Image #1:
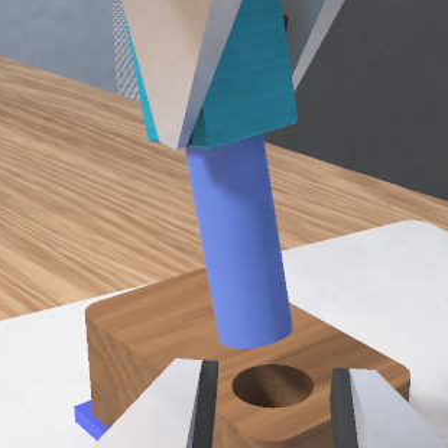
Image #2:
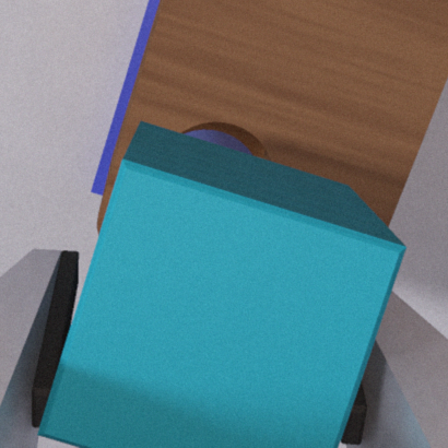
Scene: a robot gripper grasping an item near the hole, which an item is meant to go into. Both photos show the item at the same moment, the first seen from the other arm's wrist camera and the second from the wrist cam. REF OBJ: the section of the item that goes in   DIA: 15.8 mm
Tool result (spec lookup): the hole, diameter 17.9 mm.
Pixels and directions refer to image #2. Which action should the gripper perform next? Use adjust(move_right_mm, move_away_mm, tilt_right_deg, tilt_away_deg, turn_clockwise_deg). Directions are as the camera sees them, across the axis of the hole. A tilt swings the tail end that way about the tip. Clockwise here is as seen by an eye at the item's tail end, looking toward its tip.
adjust(1.5, 3.4, -1, 11, 0)
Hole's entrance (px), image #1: [272, 385]
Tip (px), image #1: [255, 332]
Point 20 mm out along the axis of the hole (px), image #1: [273, 302]
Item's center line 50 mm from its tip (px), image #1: [217, 99]
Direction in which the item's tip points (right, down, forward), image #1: [0.15, 0.94, 0.30]
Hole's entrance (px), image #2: [215, 177]
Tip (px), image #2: [205, 185]
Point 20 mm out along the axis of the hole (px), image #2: [218, 226]
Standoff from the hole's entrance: 12.6 mm
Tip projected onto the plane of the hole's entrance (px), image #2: [204, 157]
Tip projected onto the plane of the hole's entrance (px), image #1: [255, 384]
